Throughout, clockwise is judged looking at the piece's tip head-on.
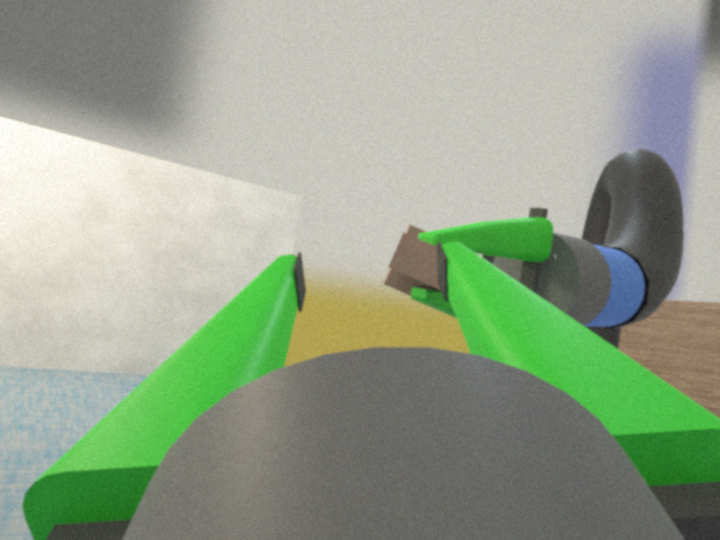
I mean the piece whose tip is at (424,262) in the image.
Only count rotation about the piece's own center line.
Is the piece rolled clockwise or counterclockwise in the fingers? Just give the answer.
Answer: clockwise

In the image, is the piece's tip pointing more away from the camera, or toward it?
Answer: toward

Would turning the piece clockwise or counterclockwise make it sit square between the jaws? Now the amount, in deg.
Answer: counterclockwise, 16 deg
